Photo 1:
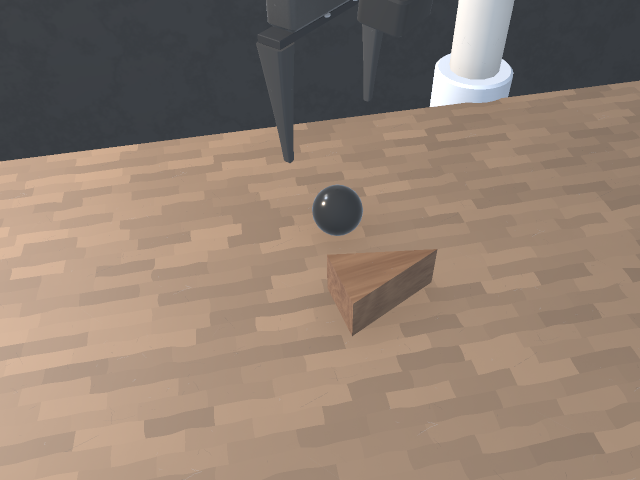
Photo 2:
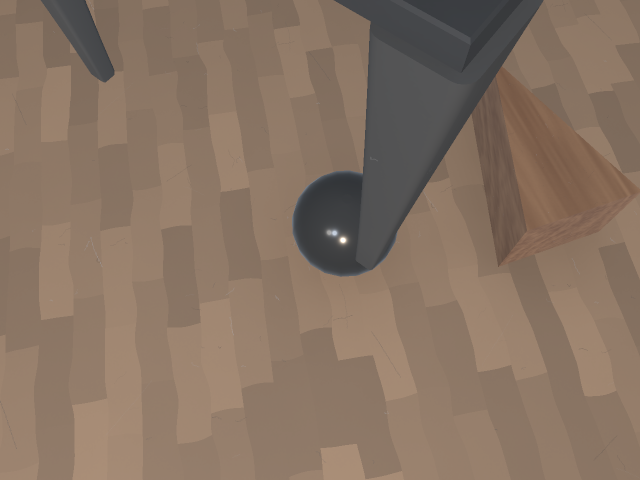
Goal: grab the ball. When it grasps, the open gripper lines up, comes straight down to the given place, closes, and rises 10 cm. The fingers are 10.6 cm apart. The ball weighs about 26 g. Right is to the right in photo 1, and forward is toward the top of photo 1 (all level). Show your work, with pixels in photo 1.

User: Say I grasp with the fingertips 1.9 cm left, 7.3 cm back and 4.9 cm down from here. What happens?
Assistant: Open fingertips: [267, 270] and [347, 196]
Their height above the table: 2.9 cm
Way in: a finger hits the ball at [347, 186].
Answer: A finger hits the ball on the way in.
